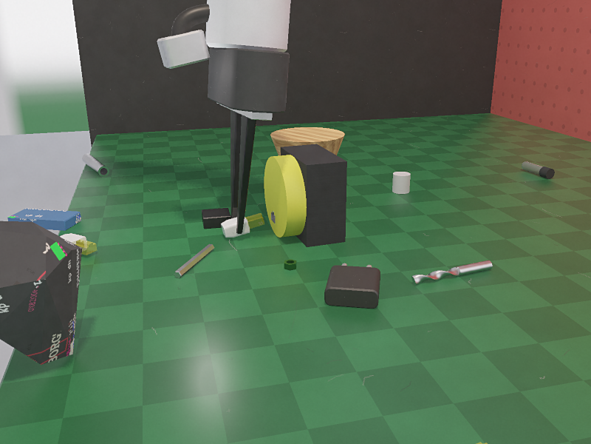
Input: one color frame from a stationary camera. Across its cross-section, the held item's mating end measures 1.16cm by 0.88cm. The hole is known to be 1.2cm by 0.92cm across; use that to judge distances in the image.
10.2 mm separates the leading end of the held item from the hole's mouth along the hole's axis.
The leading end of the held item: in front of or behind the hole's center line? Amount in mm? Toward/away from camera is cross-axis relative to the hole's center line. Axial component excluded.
Unclear from this view: somewhere between 12.0 mm in front and 3.0 mm behind. I'd look again from closer, or from another side.

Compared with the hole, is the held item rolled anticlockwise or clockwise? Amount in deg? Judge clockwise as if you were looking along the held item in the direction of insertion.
Hard to tell from this view: probably between 2 degrees clockwise and 35 degrees anticlockwise. A closer look or another angle would help.

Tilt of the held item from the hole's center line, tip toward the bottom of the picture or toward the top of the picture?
up

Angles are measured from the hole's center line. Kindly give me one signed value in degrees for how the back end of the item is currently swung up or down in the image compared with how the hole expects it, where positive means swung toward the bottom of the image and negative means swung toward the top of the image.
+9°

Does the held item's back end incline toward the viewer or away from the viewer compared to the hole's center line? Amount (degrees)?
away, 4 degrees

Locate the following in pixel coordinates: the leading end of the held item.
[262, 219]

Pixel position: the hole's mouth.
[273, 217]

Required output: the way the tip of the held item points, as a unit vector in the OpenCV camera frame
[0.93, -0.28, 0.23]

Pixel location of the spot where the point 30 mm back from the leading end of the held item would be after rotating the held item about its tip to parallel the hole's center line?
[230, 223]

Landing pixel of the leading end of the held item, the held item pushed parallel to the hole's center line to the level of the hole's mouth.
[273, 217]
